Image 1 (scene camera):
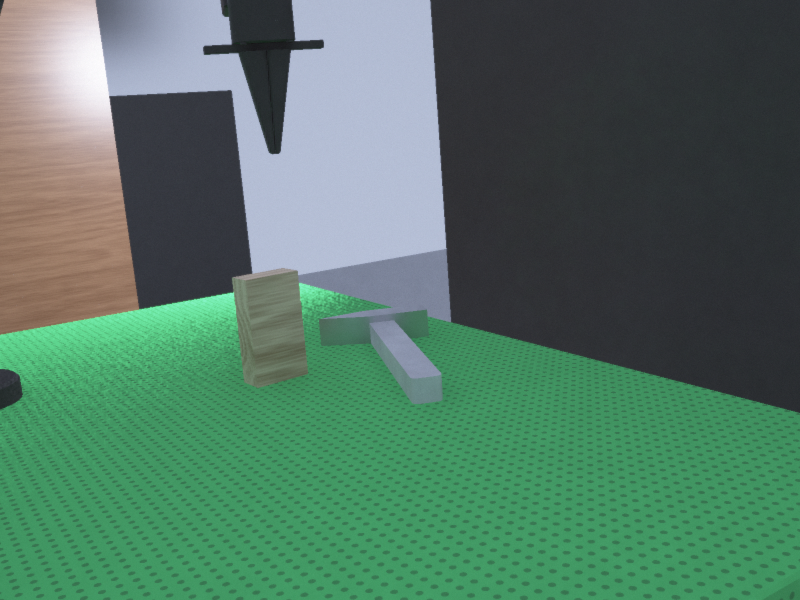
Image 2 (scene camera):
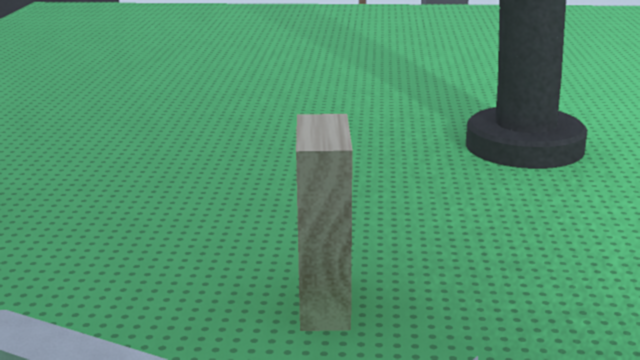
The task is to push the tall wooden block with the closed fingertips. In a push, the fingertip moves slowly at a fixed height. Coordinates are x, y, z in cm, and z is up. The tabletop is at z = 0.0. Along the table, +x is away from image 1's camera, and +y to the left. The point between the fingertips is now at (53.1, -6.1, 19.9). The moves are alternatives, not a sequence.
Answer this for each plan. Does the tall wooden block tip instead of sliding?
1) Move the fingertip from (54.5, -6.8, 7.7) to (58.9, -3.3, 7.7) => Yes.
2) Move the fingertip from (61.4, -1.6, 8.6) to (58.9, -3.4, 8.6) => Yes.
